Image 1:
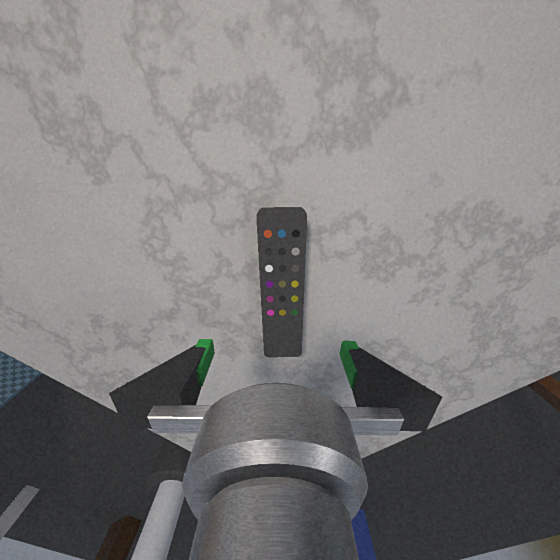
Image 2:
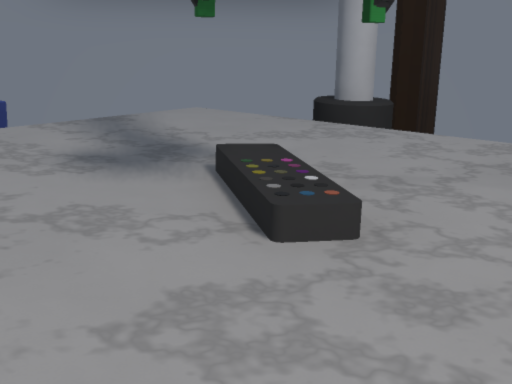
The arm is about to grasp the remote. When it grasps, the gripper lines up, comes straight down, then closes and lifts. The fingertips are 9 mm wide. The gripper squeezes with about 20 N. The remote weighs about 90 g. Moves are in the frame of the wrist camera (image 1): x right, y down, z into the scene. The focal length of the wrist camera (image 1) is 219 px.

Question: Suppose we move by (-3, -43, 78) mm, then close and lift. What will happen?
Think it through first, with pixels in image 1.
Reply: Open fingertips: (235, 279) and (315, 280)
Their height above the table: 7 mm
Way in: clear.
The fingers overlap it by 11 mm from their tips.
Width at the pads: 42 mm
Once gripped, the pads press on it head-on.
Weight: about 90 g
Center of mass: (282, 291), 12 mm horizontally from the middle of where it's gripped
The pads can hold that.
Answer: It's held firmly, and lifts cleanly.

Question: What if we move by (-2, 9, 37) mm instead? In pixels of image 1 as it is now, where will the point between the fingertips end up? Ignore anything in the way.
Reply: (275, 343)

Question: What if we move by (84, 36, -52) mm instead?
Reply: (487, 478)

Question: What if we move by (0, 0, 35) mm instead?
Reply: (277, 333)

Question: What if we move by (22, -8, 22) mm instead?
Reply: (308, 326)
